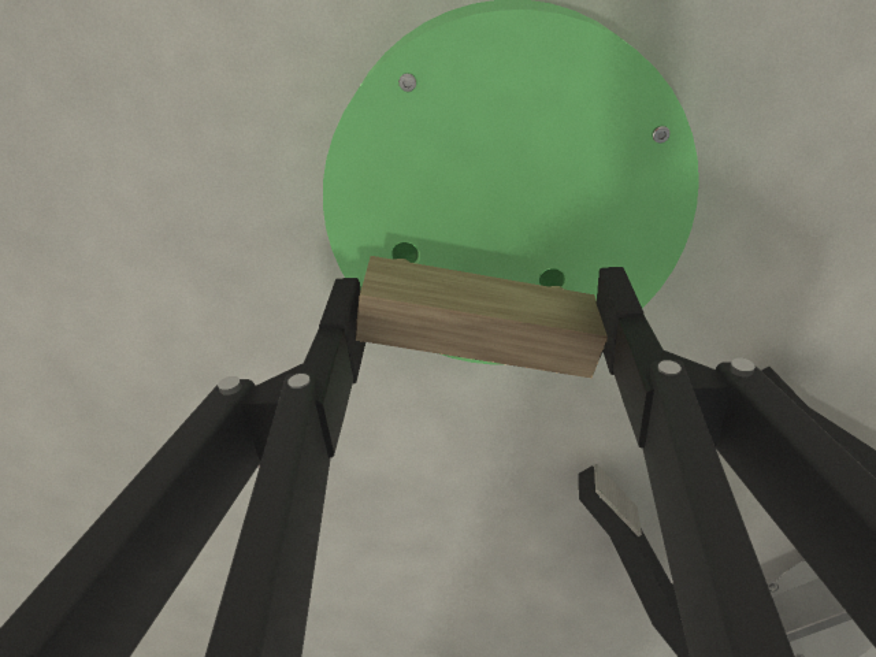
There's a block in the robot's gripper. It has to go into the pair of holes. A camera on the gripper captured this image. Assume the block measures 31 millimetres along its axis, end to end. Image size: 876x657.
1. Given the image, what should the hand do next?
It's lined up and straight, so guide it straight in.
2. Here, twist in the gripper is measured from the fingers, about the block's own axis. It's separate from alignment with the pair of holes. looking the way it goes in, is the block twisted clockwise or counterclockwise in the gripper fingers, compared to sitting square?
clockwise
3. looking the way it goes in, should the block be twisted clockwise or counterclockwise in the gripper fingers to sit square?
counterclockwise
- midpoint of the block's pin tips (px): [478, 281]
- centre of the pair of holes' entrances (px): [479, 268]
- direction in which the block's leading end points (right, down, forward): [0.01, -0.56, 0.83]
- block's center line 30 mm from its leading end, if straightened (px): [481, 337]
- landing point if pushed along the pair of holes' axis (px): [478, 268]
